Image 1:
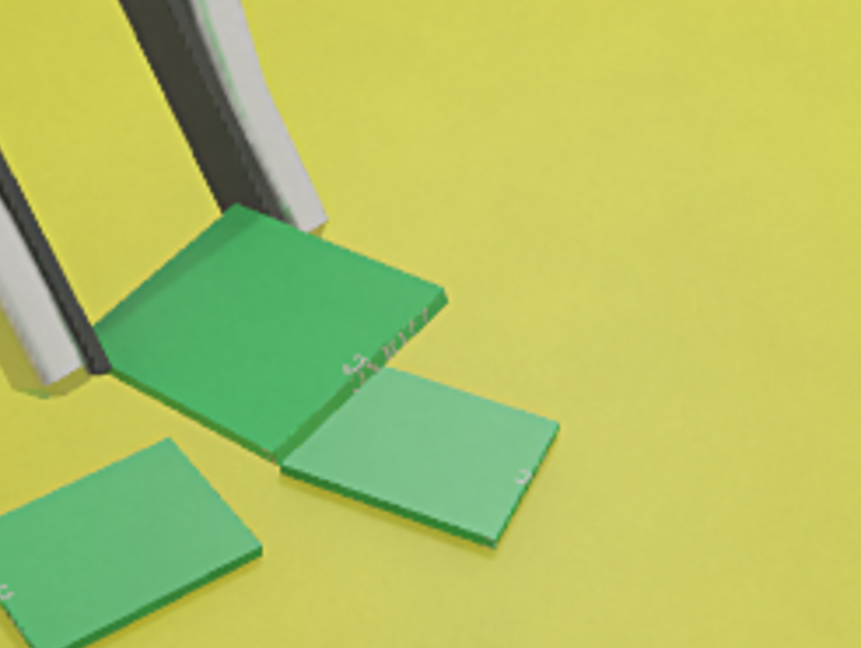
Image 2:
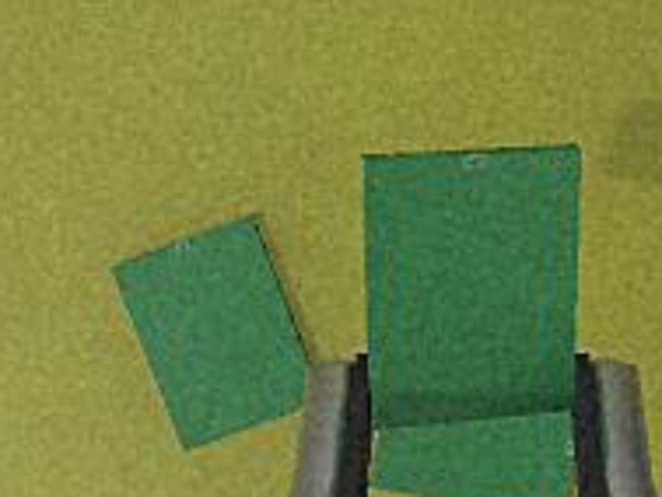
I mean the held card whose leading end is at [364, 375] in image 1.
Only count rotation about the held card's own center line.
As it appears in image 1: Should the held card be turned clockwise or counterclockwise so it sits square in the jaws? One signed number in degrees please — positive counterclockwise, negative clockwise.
-12
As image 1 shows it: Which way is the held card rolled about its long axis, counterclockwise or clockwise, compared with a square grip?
Counterclockwise
